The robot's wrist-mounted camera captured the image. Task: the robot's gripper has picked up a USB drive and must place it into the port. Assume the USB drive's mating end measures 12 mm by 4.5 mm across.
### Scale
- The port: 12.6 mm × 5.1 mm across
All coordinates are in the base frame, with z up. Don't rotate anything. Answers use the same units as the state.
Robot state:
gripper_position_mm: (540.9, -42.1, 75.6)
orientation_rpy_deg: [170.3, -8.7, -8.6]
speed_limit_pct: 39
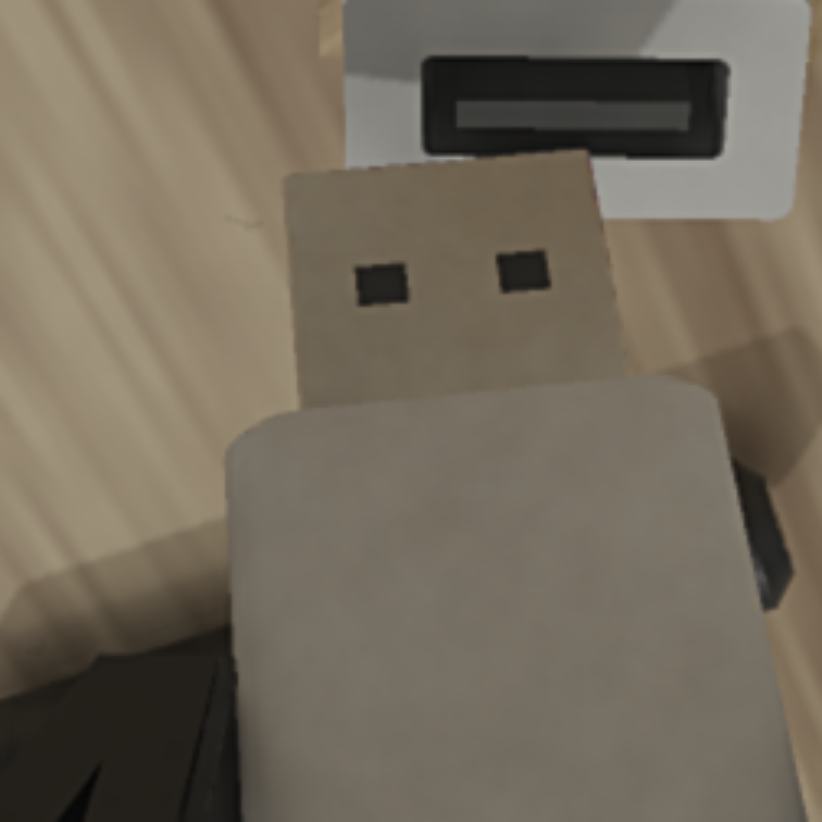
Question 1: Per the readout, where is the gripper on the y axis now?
-42.1
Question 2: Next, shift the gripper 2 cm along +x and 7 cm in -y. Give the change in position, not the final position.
(20.0, -70.0, 0.0)
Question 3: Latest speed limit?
39%
